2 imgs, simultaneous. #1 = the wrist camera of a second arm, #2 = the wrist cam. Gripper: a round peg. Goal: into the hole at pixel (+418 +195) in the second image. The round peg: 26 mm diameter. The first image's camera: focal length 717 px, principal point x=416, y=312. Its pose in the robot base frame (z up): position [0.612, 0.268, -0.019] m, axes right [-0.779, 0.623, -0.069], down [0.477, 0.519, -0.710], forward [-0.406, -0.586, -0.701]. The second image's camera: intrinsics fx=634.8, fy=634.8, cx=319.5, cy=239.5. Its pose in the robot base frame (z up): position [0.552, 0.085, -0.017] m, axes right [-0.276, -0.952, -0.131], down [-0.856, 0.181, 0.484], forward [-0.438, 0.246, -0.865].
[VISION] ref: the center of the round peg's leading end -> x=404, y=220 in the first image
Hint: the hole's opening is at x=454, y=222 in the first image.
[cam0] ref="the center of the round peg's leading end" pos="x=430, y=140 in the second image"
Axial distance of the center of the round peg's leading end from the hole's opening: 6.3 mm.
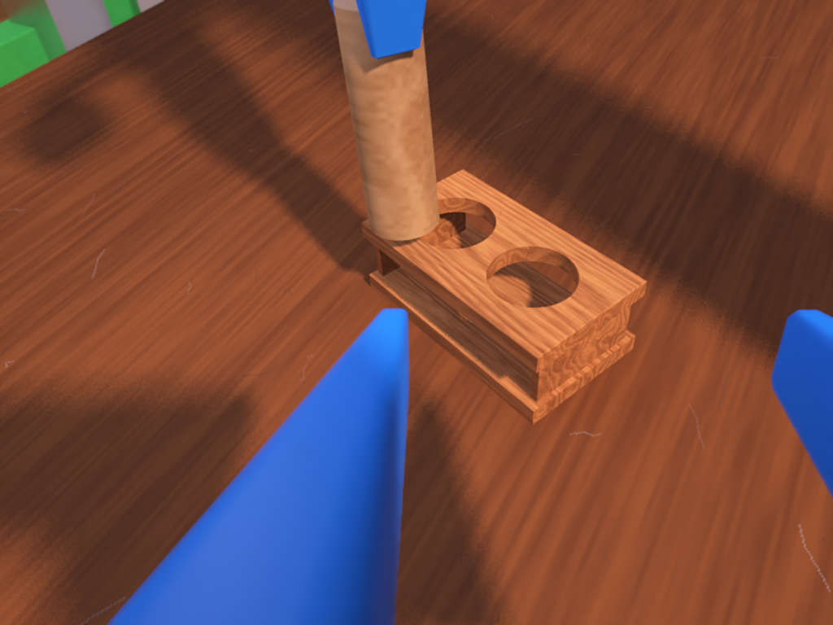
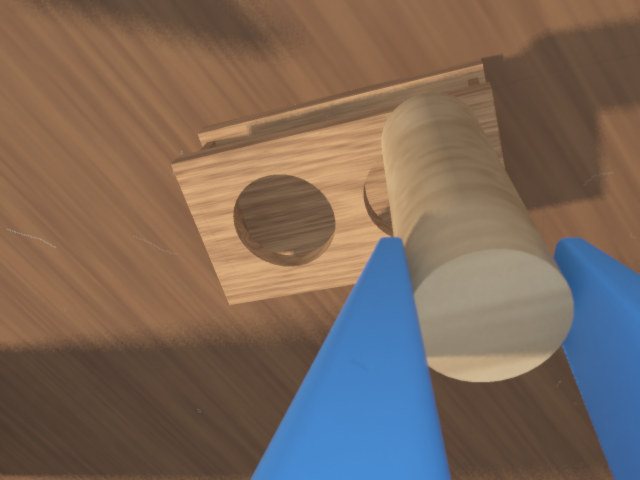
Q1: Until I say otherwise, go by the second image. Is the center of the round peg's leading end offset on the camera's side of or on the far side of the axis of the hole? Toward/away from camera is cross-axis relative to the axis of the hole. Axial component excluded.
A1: Camera's side
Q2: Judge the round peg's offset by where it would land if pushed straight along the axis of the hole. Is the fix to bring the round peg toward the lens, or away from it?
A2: Away from the lens, 19 mm.
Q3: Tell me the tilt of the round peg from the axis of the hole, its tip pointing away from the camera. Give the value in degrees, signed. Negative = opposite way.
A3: -1
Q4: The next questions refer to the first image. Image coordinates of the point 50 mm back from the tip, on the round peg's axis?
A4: x=387, y=88
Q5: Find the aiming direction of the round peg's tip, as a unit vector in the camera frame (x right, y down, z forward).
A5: [0.10, 0.77, 0.63]
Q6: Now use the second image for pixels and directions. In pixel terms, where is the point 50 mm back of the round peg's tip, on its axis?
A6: x=460, y=232
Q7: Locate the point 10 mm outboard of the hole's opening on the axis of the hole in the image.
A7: x=418, y=210
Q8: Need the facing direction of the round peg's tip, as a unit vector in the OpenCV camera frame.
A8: [0.03, -0.50, 0.87]
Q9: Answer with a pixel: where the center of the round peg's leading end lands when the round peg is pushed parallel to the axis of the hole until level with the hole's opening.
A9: x=430, y=132
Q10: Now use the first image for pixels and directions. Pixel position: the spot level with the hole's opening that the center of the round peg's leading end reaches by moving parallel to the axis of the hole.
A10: x=405, y=234
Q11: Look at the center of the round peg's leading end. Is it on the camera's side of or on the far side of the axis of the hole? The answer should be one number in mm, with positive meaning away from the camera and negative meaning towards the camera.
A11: -5
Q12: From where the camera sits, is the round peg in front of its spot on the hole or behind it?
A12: in front
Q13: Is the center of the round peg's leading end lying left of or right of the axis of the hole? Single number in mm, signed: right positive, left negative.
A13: -18
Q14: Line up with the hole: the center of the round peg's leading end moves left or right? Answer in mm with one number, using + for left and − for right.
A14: -18
